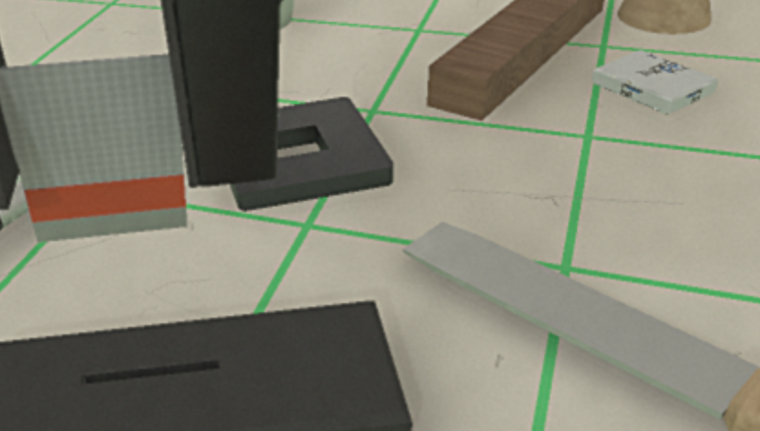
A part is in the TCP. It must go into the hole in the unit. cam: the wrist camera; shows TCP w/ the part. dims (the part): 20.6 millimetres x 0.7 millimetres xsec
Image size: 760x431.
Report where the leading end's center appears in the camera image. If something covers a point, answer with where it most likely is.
[113, 232]
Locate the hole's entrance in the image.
[151, 370]
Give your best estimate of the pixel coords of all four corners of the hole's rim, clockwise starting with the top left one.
[83, 374], [218, 358], [218, 367], [82, 383]
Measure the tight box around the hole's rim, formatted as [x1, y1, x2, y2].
[82, 358, 218, 383]
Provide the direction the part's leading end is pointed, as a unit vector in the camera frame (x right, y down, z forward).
[-0.03, 0.64, 0.76]
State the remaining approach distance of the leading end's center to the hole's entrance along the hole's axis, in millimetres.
29 mm
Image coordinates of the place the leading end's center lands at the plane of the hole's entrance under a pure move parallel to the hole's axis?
[144, 381]
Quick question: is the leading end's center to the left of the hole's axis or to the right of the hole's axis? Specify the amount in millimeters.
Left, 1 mm
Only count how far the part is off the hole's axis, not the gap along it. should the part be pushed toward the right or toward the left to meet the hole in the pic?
toward the right
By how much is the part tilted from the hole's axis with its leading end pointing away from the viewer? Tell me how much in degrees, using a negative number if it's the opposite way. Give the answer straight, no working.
13
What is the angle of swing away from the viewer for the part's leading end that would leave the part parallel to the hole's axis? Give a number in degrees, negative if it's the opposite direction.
-13
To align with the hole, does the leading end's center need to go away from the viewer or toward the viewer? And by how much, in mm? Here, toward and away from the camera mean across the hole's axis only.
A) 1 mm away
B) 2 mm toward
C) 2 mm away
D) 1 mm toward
C
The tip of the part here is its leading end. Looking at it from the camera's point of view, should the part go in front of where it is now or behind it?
behind
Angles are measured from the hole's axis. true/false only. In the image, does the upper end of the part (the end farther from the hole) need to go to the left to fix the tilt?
true
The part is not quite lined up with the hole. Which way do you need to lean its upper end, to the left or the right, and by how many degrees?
To the left, 2°
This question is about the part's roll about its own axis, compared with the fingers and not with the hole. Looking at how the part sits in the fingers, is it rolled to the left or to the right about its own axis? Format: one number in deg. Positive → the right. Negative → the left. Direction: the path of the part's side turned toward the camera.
3
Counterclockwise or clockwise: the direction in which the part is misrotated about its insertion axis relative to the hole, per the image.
counterclockwise
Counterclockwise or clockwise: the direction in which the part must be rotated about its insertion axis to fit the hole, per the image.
clockwise
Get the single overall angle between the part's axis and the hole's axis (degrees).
13°
